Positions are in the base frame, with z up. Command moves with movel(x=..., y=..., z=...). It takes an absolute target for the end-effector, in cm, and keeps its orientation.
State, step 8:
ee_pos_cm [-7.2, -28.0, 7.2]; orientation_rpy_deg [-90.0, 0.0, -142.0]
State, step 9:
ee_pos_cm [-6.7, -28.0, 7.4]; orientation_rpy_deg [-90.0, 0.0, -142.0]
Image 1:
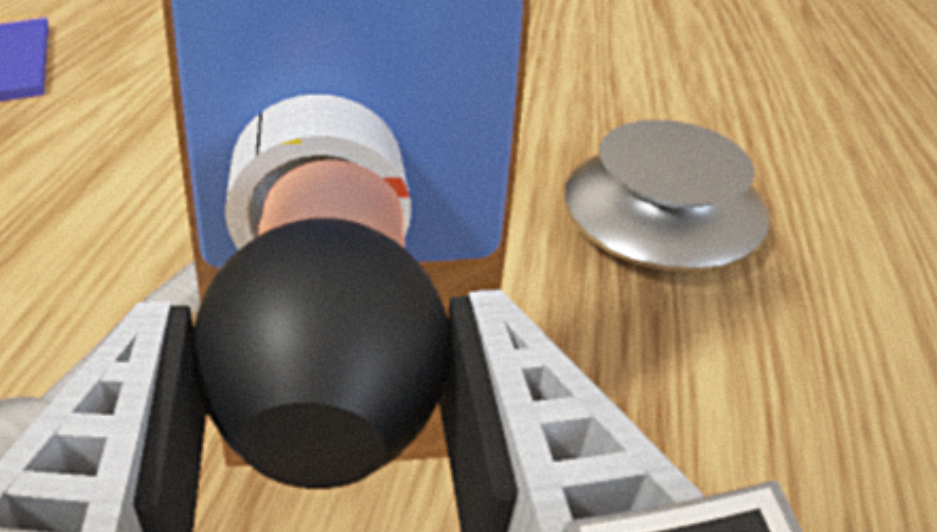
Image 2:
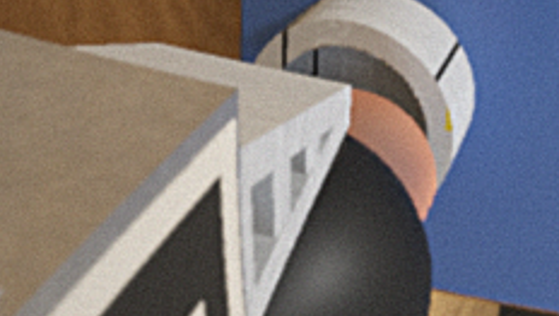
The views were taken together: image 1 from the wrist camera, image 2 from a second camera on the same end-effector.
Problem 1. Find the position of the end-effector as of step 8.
[-7.2, -28.0, 7.2]
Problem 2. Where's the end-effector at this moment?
[-6.7, -28.0, 7.4]
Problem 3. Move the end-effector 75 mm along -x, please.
movel(x=-14.2, y=-28.0, z=7.4)
